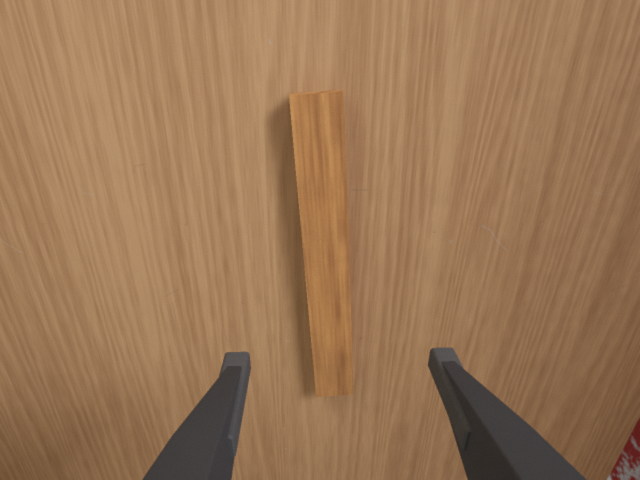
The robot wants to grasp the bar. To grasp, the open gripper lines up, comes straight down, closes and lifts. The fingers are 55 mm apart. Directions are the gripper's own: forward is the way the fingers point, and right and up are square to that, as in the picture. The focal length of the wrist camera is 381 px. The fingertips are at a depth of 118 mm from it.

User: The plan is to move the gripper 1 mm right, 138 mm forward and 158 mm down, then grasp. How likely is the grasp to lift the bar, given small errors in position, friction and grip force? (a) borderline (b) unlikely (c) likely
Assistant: a

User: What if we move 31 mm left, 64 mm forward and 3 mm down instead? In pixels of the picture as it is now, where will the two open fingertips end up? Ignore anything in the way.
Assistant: (199, 266) and (319, 265)

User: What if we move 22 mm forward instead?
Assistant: (258, 316) and (410, 313)
